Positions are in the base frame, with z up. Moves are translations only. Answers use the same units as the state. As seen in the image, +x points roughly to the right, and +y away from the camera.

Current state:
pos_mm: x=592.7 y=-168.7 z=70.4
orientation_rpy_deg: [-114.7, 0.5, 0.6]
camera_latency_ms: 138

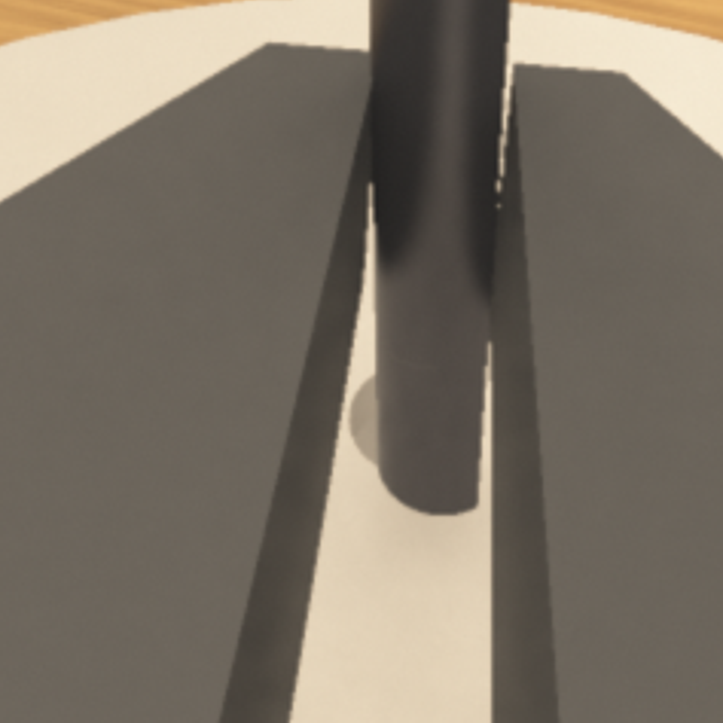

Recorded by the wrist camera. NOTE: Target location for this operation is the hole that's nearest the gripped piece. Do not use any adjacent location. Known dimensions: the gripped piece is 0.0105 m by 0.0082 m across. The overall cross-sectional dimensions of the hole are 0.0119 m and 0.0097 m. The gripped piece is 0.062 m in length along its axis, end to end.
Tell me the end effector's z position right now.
70.4 mm

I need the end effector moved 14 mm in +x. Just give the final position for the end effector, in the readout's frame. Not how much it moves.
x=606.7 y=-168.7 z=70.4

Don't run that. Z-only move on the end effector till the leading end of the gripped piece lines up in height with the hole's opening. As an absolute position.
x=592.7 y=-168.7 z=65.8
